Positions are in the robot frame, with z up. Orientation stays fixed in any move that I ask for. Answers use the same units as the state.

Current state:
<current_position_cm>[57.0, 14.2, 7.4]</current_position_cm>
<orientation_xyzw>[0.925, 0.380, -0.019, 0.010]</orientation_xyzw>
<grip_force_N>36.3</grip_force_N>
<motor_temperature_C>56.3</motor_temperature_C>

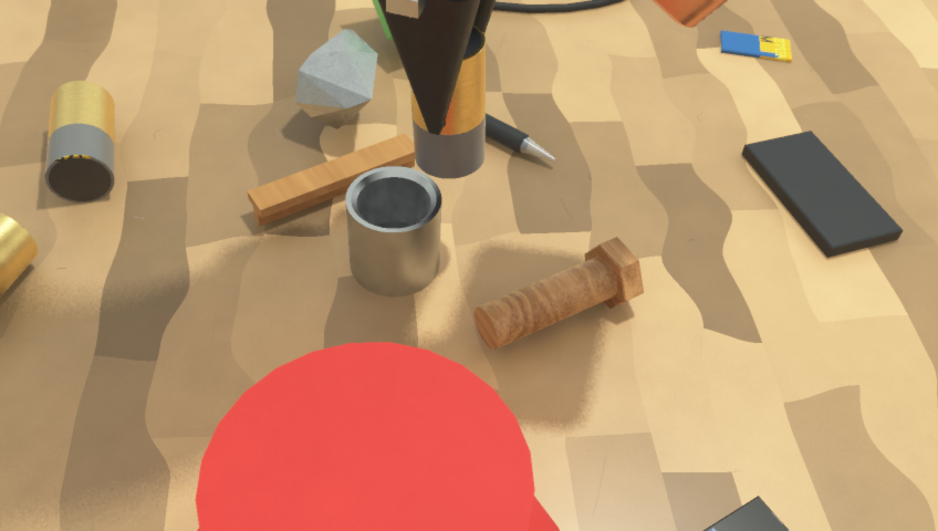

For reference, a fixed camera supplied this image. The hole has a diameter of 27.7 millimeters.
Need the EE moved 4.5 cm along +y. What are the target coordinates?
[57.0, 18.7, 7.4]

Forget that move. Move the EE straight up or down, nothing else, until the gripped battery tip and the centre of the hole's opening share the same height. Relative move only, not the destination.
[0.0, 0.0, -1.2]
